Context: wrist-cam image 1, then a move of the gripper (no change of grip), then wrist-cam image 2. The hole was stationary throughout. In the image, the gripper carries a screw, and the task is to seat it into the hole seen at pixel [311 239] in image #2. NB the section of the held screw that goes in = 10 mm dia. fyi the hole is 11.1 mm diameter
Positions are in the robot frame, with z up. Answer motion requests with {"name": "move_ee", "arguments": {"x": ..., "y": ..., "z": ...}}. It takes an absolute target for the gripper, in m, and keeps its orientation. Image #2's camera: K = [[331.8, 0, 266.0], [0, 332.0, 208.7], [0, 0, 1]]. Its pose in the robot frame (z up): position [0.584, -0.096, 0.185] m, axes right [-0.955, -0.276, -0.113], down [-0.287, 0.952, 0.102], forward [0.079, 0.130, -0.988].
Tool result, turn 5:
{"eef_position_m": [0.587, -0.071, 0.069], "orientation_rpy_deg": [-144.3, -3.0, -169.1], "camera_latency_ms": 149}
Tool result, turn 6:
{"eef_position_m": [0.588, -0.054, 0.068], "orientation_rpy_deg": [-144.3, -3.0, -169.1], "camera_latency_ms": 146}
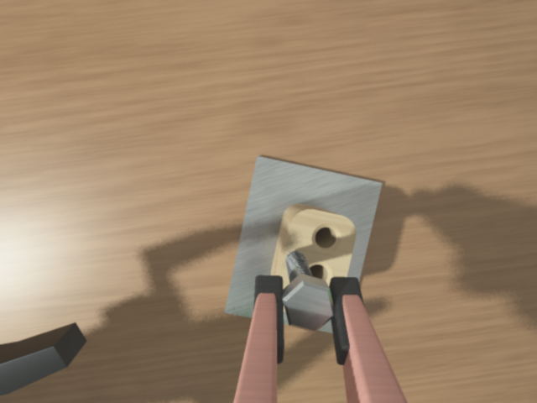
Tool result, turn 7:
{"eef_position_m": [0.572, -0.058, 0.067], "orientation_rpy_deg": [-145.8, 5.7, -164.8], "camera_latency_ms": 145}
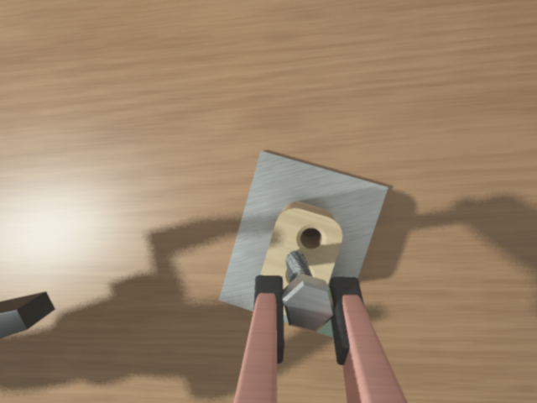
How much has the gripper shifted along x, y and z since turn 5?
[-0.015, 0.013, -0.002]
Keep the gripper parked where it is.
{"name": "move_ee", "arguments": {"x": 0.572, "y": -0.058, "z": 0.067}}
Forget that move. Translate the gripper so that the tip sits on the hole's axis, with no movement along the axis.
{"name": "move_ee", "arguments": {"x": 0.567, "y": -0.070, "z": 0.067}}
